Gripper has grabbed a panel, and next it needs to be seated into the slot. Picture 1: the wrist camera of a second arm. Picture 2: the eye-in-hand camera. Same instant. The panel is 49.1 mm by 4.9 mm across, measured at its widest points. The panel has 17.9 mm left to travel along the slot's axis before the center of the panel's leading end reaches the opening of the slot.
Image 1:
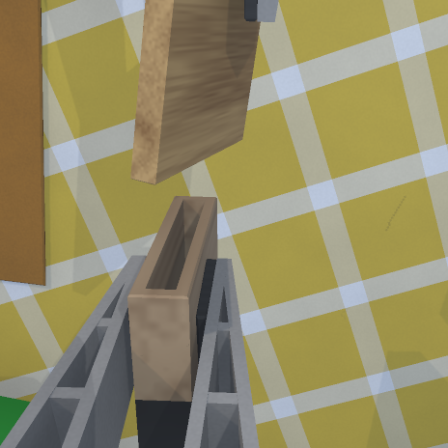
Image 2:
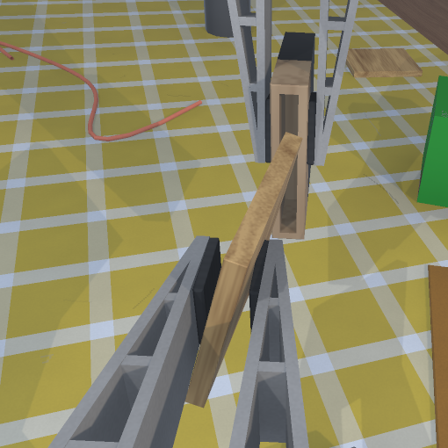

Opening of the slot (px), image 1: (180, 237)
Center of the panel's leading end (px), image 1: (195, 156)
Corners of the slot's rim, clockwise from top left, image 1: (183, 199), (205, 199), (176, 289), (145, 288)
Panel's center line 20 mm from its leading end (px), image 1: (207, 60)
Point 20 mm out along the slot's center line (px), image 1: (177, 149)
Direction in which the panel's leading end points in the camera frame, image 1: [-0.17, 0.90, 0.39]
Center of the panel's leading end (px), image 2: (272, 204)
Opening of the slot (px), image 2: (288, 169)
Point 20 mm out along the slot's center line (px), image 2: (283, 201)
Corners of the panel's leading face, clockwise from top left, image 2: (286, 131), (303, 137), (260, 265), (246, 260)
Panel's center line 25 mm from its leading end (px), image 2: (250, 254)
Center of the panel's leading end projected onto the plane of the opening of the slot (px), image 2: (277, 175)
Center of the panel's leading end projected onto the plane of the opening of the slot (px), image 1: (197, 233)

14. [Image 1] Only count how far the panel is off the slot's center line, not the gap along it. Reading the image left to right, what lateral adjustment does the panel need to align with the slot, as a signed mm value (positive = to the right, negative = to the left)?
-3.8 mm

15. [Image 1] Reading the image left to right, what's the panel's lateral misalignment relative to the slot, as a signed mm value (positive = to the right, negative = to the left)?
+3.8 mm

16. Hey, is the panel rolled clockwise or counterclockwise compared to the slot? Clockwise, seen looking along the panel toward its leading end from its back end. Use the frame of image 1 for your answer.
Clockwise

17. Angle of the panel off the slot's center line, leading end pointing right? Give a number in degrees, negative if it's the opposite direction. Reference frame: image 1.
-8

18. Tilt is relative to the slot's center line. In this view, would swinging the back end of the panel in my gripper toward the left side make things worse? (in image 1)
No

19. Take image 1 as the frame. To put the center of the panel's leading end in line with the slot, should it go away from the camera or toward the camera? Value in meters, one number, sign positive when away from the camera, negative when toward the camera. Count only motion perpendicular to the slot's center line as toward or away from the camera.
-0.0020

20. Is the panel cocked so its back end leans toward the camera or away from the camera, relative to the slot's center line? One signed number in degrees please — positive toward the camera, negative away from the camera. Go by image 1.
-1

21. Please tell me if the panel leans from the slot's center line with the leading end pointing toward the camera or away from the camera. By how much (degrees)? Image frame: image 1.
Toward, 1 deg

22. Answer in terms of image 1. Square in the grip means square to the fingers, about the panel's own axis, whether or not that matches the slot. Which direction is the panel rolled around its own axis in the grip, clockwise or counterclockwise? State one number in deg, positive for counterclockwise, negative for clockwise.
-15

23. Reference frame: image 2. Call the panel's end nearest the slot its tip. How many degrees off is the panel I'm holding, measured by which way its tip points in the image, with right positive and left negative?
7°

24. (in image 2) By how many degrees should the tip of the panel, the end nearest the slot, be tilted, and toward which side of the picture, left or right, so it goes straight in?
7° to the left
